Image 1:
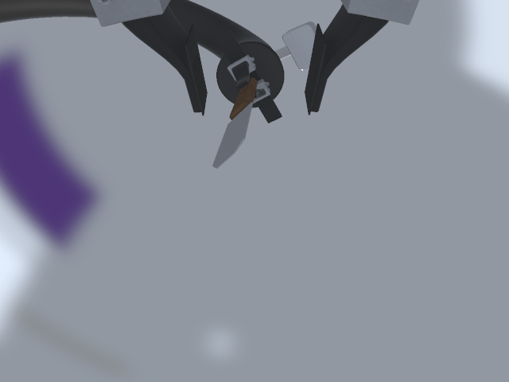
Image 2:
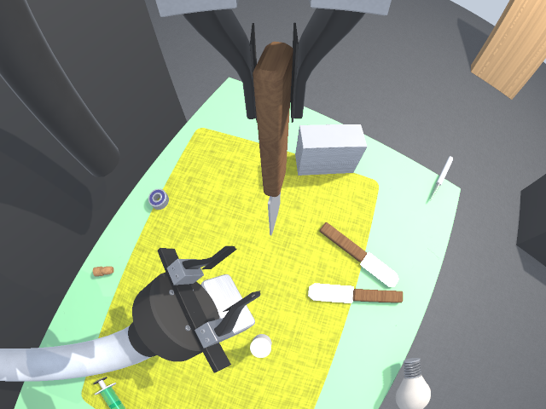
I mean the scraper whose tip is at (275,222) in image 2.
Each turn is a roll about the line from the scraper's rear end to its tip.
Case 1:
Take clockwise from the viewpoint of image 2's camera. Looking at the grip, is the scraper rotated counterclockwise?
no
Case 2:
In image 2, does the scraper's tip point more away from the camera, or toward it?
away
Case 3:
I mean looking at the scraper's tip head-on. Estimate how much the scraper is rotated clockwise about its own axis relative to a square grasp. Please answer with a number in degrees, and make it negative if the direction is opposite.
-15
